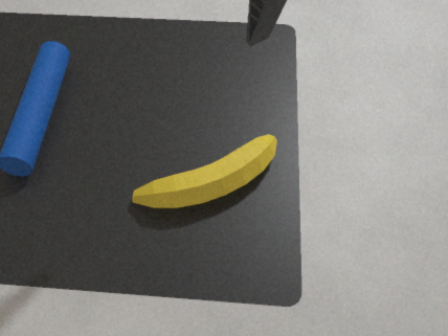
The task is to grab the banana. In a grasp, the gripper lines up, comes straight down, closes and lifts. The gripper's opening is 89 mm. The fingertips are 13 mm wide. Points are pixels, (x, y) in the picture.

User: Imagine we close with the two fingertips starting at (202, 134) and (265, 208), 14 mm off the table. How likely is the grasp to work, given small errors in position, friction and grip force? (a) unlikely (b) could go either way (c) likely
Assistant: b
